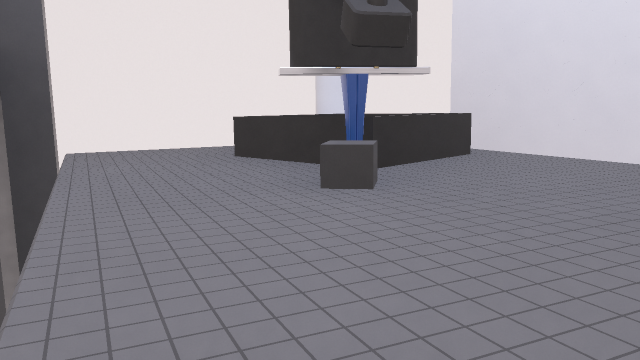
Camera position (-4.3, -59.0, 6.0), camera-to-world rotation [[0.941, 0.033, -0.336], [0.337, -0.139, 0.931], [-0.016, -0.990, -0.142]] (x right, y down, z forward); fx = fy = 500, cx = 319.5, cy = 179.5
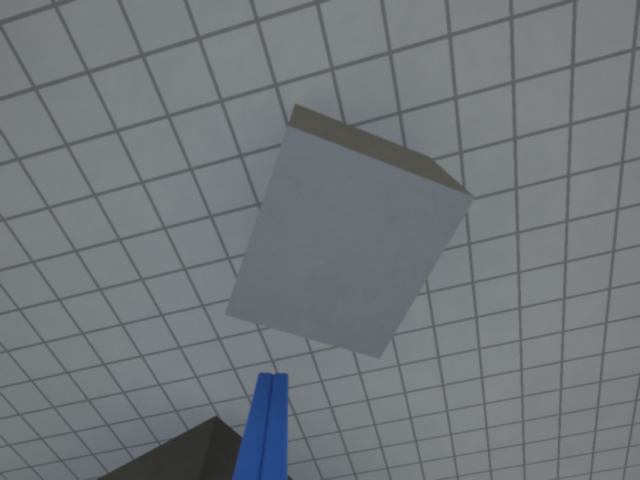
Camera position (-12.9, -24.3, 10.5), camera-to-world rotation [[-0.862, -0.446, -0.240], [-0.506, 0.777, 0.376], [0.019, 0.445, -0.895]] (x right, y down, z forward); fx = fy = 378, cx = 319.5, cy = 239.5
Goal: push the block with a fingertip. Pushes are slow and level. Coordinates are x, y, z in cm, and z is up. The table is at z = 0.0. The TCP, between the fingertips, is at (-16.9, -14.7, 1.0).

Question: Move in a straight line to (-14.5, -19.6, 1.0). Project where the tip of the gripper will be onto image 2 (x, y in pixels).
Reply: (277, 247)

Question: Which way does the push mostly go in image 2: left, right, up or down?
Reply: up

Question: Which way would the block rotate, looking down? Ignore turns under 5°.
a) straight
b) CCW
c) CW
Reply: c

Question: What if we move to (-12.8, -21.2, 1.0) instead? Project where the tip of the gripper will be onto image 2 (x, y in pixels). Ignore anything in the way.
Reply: (246, 168)
